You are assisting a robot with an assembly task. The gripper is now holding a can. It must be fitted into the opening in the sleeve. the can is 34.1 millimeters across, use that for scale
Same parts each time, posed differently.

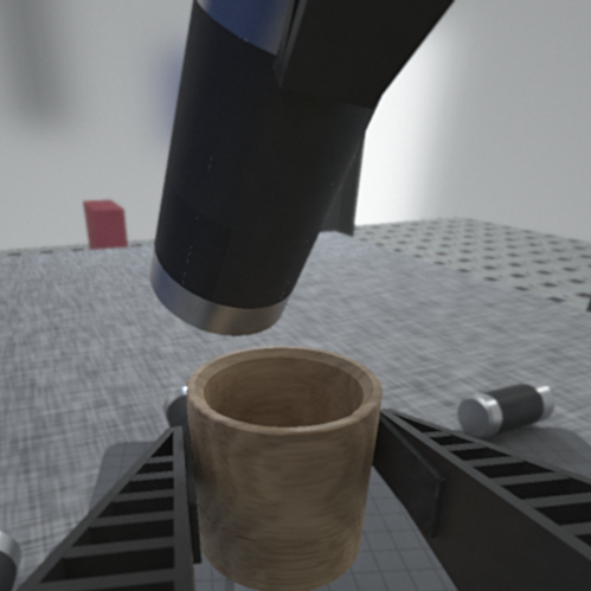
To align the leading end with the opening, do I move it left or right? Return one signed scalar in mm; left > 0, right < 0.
-15.8

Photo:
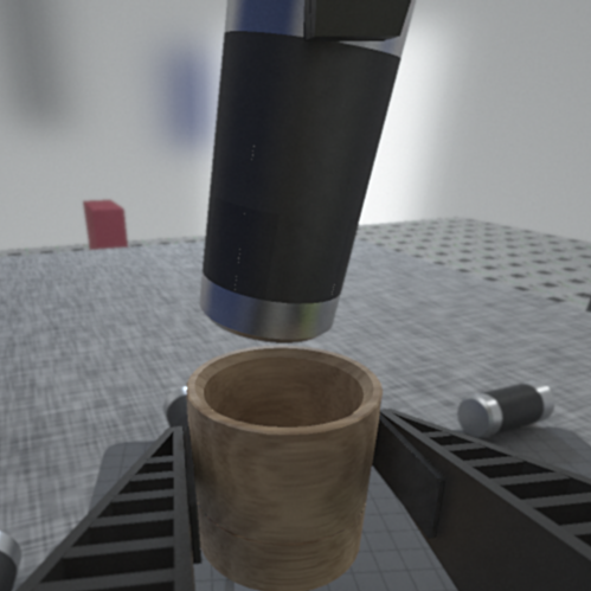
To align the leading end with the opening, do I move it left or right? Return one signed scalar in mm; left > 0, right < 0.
-4.7

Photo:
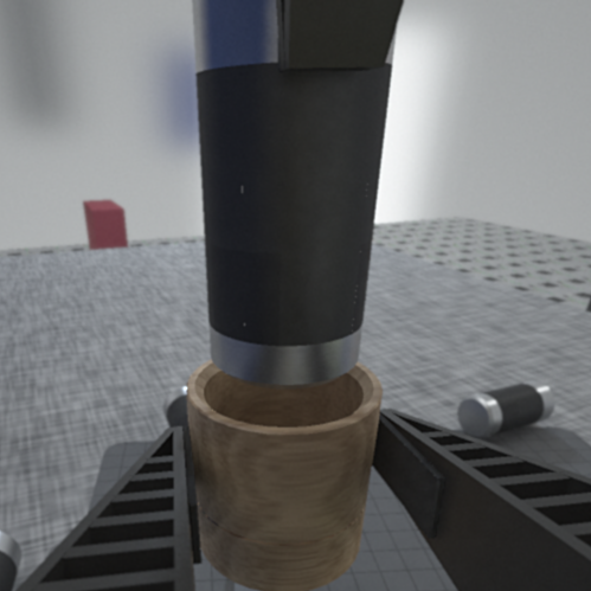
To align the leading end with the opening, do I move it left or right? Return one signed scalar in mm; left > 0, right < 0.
0.0

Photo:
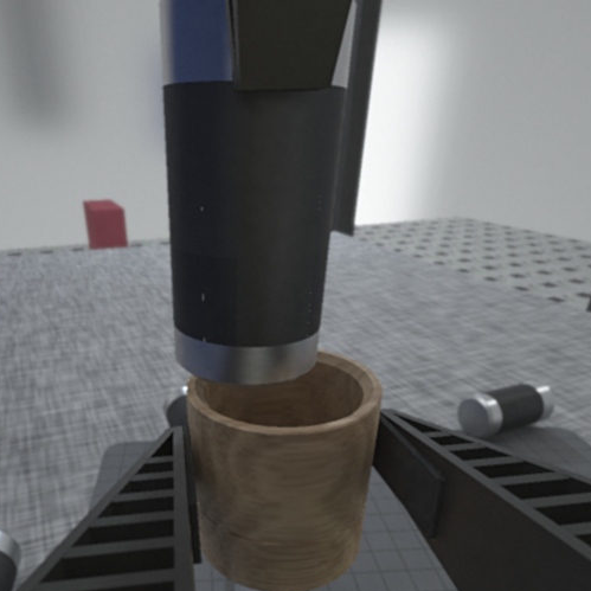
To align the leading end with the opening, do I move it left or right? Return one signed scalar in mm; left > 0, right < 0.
-9.1

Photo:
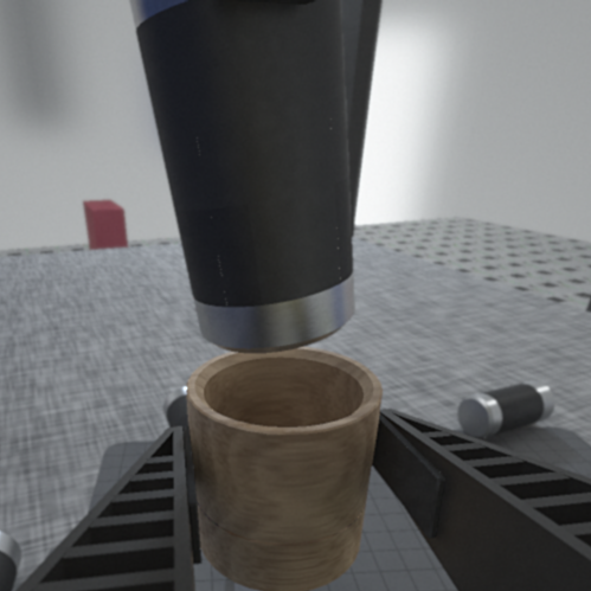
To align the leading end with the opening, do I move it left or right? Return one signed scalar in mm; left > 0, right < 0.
-1.6

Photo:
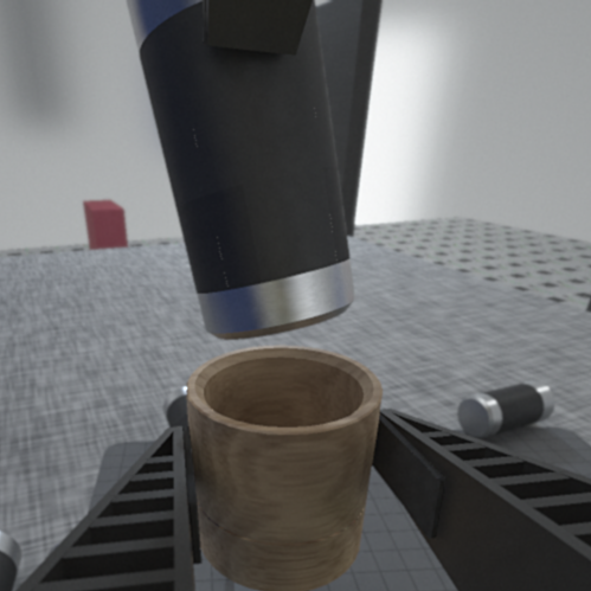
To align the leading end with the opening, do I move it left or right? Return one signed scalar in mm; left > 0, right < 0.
-1.0

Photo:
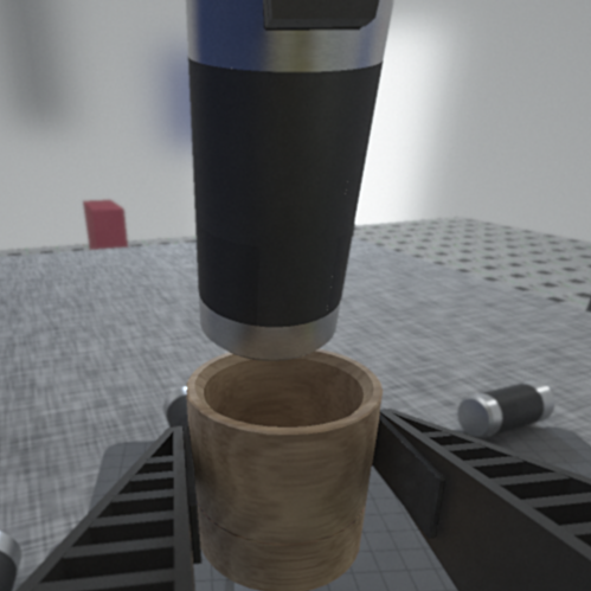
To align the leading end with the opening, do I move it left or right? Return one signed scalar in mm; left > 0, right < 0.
-4.1

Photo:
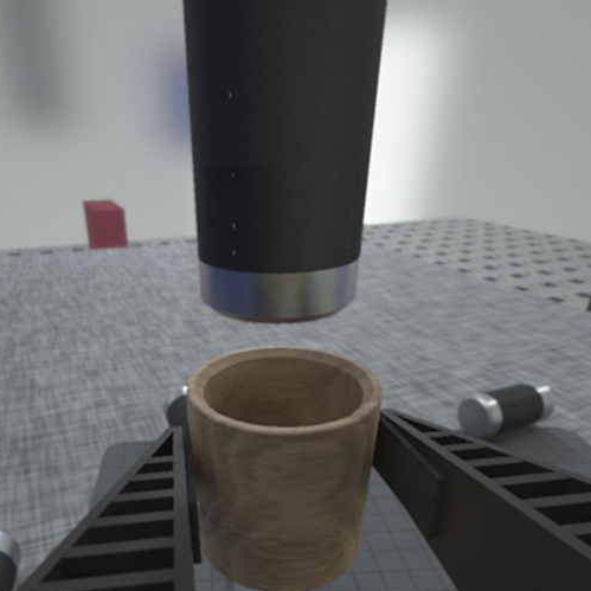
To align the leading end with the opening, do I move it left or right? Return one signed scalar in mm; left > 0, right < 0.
-1.8
